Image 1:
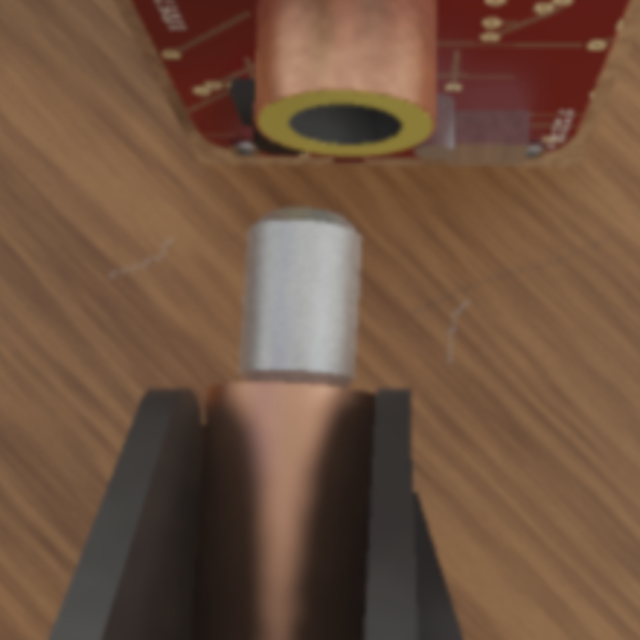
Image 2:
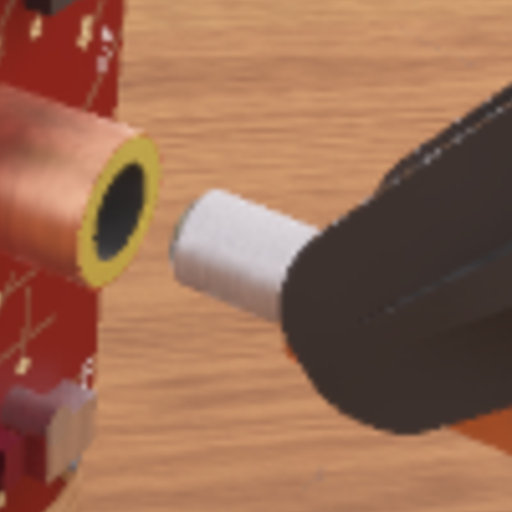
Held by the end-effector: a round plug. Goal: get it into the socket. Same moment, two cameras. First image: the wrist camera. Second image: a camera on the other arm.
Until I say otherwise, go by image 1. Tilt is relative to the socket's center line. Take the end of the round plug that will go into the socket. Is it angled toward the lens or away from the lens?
Toward the lens
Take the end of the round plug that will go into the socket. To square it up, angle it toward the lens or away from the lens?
Away from the lens
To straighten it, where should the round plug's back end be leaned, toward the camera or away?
It should be leaned toward the camera.
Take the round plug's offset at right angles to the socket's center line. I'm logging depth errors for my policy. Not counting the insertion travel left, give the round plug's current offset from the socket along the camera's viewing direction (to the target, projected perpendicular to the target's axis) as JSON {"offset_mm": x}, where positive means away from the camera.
{"offset_mm": -2.0}
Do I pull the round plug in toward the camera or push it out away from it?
Push it out away from the camera, 2.0 mm.
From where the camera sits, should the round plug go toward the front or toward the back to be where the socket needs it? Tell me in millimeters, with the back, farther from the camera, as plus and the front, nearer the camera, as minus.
+2.0 mm
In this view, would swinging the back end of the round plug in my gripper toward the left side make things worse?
Yes
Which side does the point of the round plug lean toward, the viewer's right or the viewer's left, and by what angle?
The viewer's right, 2°
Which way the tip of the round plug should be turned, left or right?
It should be turned to the left.
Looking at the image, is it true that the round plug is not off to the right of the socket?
Yes
